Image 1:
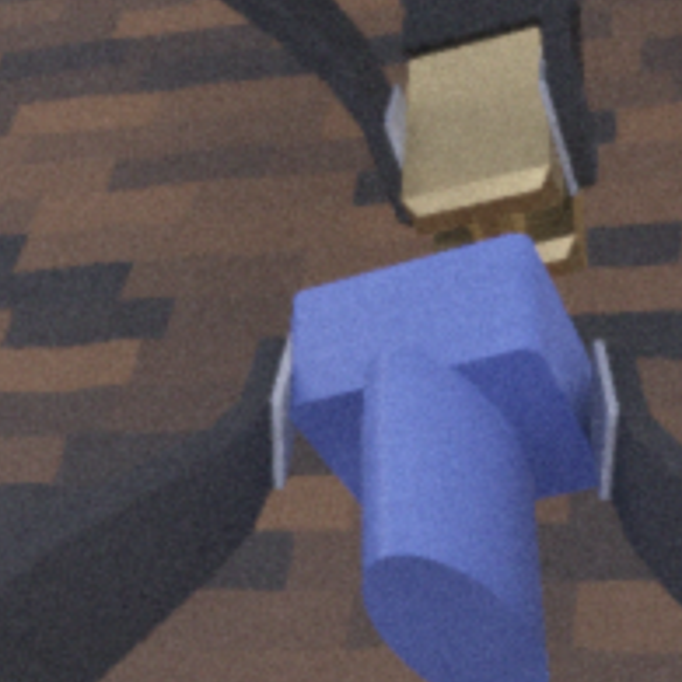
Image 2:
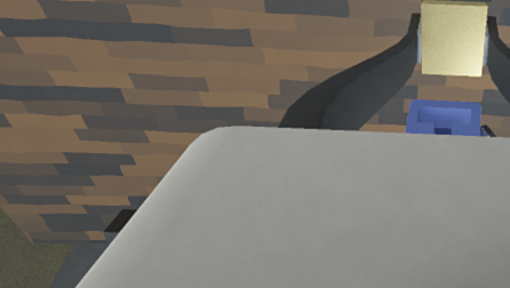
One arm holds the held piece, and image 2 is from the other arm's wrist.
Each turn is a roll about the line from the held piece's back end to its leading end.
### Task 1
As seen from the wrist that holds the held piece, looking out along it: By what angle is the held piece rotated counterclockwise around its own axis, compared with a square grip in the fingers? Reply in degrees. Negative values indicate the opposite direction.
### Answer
+21.5
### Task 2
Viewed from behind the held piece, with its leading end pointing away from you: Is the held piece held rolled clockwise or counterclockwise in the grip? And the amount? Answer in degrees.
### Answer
counterclockwise, 21.5°
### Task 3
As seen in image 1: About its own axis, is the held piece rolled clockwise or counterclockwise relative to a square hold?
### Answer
counterclockwise
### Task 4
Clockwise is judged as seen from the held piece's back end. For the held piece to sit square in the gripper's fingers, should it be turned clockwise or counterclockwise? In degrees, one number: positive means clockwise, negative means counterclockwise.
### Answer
+21.5
